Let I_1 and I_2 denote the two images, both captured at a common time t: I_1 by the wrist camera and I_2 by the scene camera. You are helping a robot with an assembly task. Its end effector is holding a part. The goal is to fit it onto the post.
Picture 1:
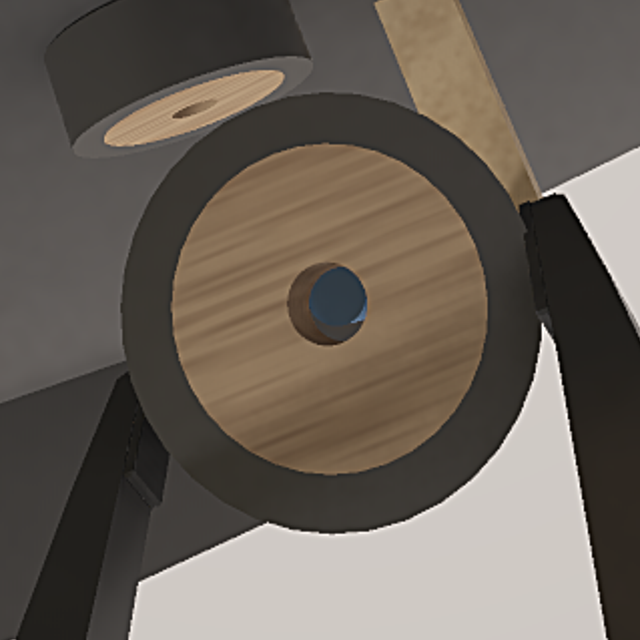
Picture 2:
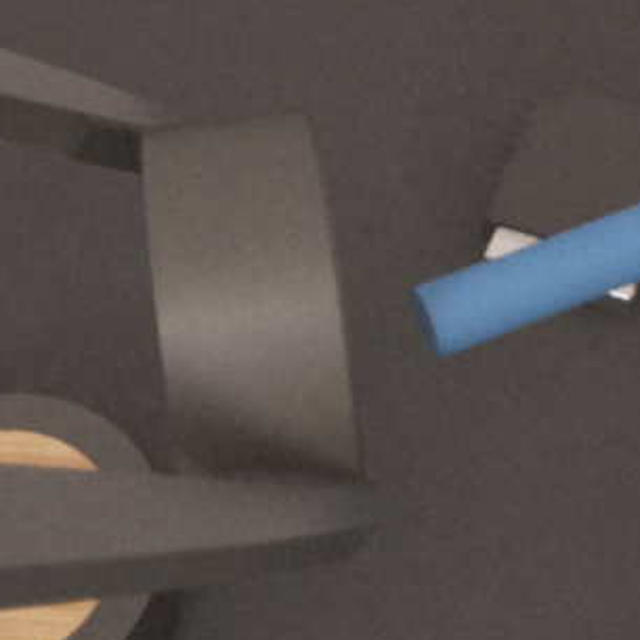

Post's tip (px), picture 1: (335, 293)
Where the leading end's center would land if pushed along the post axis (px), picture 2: (409, 287)
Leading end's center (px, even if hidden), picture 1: (344, 303)
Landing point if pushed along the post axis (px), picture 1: (367, 298)
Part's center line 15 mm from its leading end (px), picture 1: (331, 303)

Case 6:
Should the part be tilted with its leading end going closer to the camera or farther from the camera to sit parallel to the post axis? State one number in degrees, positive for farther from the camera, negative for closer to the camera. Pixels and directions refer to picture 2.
8

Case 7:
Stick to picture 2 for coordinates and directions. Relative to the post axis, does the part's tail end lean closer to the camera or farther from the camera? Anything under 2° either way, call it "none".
Farther
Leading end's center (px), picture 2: (337, 314)

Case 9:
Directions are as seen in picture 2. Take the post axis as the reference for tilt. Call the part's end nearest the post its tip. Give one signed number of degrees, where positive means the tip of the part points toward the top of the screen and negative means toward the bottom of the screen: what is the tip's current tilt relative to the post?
-12
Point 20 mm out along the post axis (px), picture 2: (269, 382)
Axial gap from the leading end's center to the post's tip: 9.5 mm
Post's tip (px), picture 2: (424, 323)

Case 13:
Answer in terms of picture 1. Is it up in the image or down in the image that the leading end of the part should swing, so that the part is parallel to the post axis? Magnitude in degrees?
Up, 2°

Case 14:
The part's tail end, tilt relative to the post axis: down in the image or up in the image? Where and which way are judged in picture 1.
Up
